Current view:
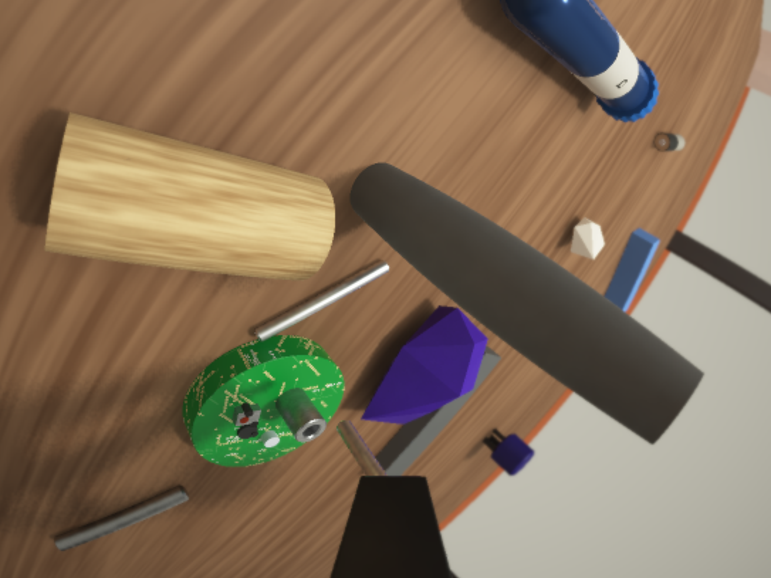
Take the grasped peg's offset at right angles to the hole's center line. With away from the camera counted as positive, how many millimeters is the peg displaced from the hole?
-15 mm
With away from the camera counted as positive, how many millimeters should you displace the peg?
15 mm
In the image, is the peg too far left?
No
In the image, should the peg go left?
Yes
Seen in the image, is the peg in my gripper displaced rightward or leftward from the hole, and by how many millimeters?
Rightward, 10 mm
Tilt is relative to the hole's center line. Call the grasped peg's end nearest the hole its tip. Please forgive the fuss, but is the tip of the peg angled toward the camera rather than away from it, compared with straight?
No
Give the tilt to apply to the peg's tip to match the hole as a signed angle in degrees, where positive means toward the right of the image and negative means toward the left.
-5°
